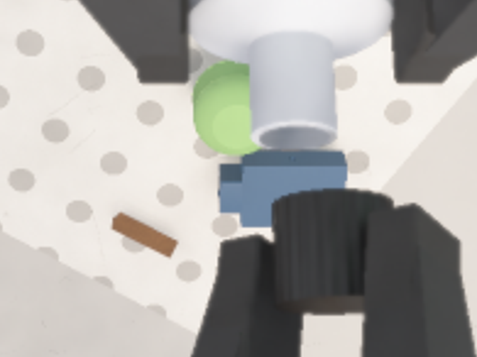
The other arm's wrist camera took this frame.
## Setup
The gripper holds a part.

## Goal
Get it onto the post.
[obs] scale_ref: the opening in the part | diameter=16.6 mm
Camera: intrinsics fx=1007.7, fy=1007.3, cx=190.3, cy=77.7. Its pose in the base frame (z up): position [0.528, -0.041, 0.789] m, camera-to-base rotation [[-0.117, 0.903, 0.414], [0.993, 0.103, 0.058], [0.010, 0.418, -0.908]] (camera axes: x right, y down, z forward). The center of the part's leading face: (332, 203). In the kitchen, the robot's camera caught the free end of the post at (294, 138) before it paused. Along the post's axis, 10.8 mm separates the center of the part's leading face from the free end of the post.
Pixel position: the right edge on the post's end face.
(338, 136)

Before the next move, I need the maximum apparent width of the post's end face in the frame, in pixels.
87 px

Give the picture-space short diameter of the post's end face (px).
29 px

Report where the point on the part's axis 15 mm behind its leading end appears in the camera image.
(336, 290)

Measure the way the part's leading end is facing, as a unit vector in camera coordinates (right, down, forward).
[0.00, -0.93, 0.37]

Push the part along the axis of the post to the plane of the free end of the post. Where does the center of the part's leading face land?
(328, 145)

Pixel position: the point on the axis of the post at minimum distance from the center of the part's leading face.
(296, 197)

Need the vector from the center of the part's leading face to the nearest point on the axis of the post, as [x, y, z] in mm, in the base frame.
[-2.2, -6.9, 2.7]

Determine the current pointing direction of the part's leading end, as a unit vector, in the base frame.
[-0.69, -0.07, -0.72]

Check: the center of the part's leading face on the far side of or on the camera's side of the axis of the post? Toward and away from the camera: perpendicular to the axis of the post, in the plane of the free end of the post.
far side

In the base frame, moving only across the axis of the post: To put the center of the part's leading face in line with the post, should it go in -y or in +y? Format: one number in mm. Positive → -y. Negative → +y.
7
